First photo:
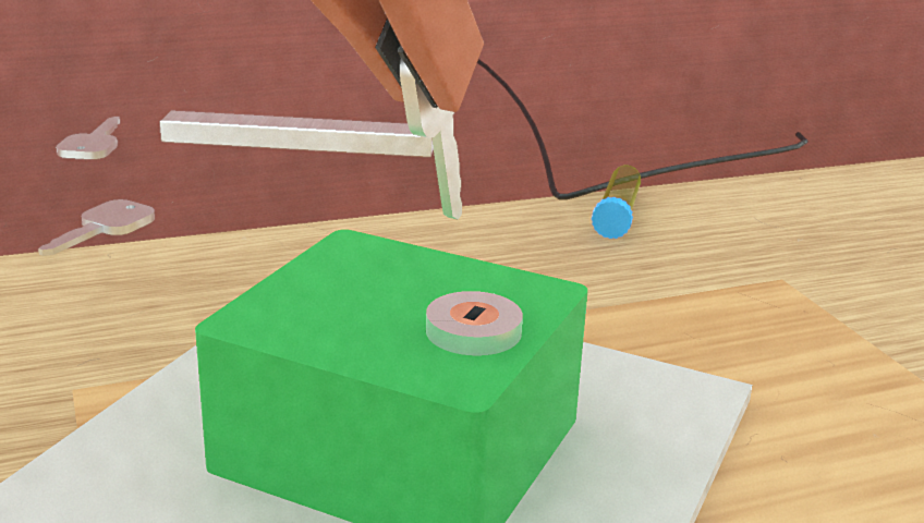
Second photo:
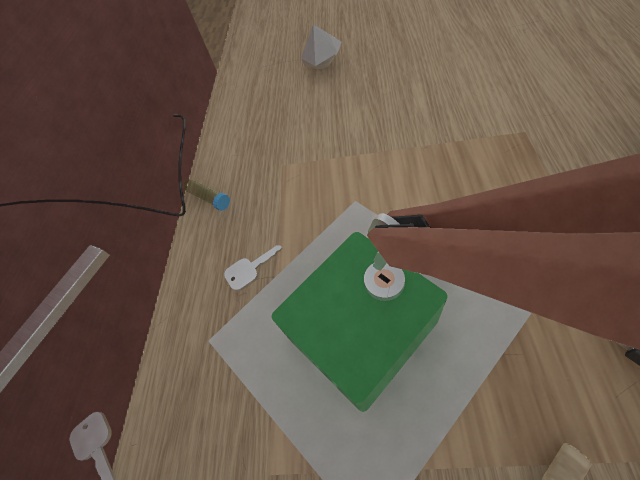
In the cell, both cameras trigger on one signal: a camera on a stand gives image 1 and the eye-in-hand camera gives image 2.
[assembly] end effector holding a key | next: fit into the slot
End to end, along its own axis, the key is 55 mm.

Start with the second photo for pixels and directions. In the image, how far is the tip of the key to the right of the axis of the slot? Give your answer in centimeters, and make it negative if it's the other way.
-0.5

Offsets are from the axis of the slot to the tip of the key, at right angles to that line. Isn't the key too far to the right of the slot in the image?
No

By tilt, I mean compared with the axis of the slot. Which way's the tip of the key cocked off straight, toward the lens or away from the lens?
Away

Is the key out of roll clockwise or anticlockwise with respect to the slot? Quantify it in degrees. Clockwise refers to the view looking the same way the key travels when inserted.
0°

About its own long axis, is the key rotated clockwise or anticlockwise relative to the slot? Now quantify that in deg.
0°

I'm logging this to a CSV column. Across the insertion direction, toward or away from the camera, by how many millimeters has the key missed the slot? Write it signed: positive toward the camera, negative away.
5

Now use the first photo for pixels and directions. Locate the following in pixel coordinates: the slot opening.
x=474, y=313

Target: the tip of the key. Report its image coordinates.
x=455, y=216

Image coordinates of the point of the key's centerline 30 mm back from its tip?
x=441, y=119

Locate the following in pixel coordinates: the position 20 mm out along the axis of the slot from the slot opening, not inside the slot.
x=477, y=245

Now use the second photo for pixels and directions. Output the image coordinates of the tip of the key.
x=376, y=266

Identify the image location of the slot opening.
x=384, y=278

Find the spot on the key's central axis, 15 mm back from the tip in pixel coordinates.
x=381, y=258

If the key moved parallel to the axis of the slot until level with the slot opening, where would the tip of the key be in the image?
x=377, y=285

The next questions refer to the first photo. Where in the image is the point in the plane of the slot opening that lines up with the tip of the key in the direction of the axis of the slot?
x=452, y=307
